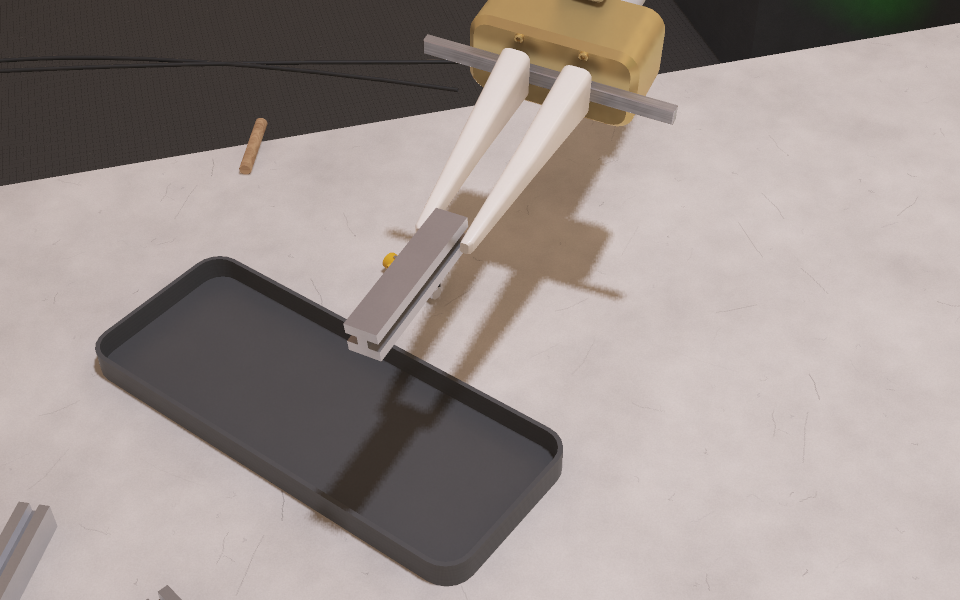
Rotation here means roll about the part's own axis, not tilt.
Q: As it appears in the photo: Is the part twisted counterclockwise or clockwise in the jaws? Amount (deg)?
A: 5.6° counterclockwise
